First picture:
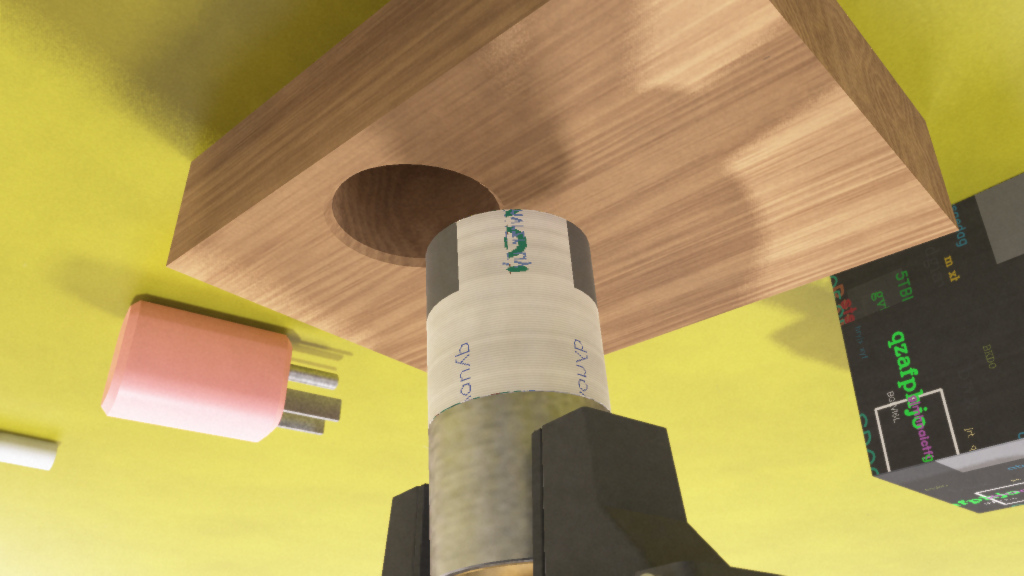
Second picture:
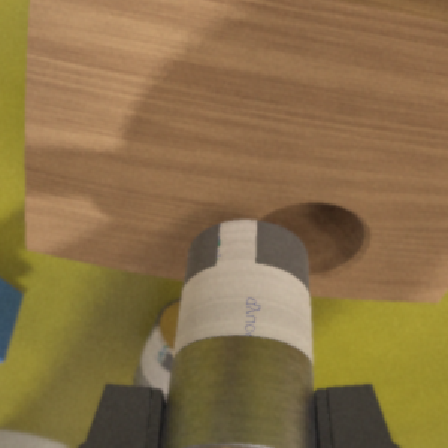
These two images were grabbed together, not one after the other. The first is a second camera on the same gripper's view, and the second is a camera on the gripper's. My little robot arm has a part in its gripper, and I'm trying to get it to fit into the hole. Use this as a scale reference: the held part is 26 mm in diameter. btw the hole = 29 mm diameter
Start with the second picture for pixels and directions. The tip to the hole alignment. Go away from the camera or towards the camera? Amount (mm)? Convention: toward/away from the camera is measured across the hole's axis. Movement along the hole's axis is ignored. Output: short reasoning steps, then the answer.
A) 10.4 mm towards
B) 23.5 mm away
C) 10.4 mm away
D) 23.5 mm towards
The second picture: tip at (247, 258), hole at (306, 245)
The first picture: tip at (507, 254), hole at (416, 220)
Let g be the gap along the axis, d the offset away from the second picture's camera, and s the offset to the right in the second picture
s ≈ -13.6 mm
In the second picture it looks 1.6 mm out along the axis: 0.78 g + 0.62 d + 0.04 s = 1.6
In the first picture it looks 14.7 mm across the axis (right is positive): -0.93 d - 0.37 s = 14.7
Solving: g = 11.0 mm, d = -10.4 mm
Answer: C

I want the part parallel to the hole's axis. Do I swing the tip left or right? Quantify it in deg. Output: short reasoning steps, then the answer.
Tip at (247, 258)
30 mm back along its center line: (241, 376)
If it were straight, that would be at (249, 380)
The difference has a component of 6.7 px left
At about 5.44 px/mm, that's 6.7 / 5.44 = 1.2 mm
Its rear end leans asin(1.2 / 30) = 2° that way, so its tip points right
Answer: left, 2°

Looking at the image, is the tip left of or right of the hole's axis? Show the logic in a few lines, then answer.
Tip at (247, 258), hole at (306, 245)
Gap along the axis ≈ 10.9 mm
Pushed straight in, it lands at (247, 222)
Its miss has a component of 57.9 px left
Scale that way ≈ 4.25 px/mm
Offset = 57.9 / 4.25 = 13.6 mm
Answer: left

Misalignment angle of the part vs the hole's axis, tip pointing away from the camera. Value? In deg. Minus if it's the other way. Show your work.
If it were straight, the part would be seen about 52° from end-on
It's seen about 50° from end-on
Its rear end leans 52 - 50 = 2° towards the camera, so its tip points away from the camera
Answer: +2
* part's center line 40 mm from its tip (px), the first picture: (525, 505)
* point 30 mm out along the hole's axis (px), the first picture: (404, 382)
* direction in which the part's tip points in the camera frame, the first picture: [-0.06, -0.86, 0.50]
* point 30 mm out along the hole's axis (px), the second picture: (317, 352)
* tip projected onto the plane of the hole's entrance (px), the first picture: (508, 198)

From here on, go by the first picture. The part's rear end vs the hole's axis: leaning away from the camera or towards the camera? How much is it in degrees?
towards, 1°
